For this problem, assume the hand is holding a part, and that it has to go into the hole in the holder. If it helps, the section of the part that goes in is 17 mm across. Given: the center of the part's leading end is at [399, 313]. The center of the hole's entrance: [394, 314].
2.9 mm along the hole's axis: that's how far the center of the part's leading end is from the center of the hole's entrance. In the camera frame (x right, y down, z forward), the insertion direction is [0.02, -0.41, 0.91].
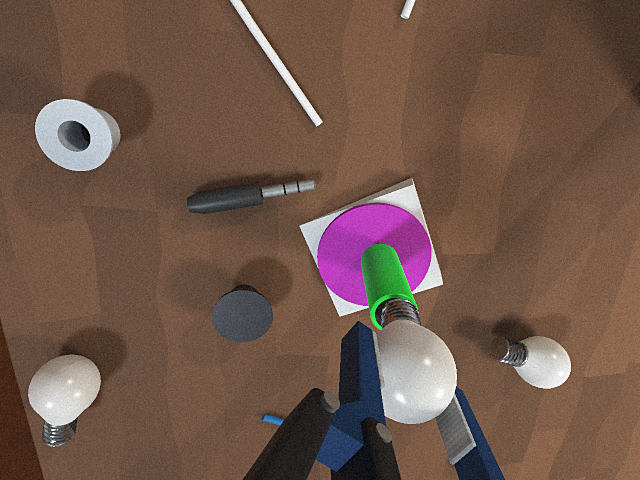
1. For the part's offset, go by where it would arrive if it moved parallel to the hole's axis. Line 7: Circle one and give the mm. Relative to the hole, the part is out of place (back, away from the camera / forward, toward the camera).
Forward, toward the camera, 1.8 mm
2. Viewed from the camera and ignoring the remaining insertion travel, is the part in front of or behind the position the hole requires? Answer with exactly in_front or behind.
in_front
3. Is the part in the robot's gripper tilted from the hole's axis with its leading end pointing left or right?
right
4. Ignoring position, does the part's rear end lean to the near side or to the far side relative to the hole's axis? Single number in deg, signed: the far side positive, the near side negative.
-3
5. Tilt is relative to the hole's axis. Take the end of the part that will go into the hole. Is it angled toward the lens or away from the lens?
Away from the lens
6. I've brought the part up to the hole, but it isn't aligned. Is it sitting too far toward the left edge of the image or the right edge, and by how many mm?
The right edge, 2.5 mm
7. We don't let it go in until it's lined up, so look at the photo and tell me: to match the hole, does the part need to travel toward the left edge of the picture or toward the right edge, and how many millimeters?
Toward the left edge, 2.5 mm
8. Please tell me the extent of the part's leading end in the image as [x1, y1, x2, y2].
[382, 299, 416, 327]
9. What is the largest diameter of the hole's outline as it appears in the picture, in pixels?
39
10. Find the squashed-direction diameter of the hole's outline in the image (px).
32
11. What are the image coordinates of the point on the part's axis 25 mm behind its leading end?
[404, 348]
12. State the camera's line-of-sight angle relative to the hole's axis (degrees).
37
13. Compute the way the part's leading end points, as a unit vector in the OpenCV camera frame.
[0.13, -0.38, 0.91]
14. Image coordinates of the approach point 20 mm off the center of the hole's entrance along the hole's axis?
[402, 342]
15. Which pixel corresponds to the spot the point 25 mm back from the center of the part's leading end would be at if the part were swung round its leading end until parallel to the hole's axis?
[410, 350]
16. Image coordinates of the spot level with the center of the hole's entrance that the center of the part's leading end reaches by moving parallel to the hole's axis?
[398, 309]
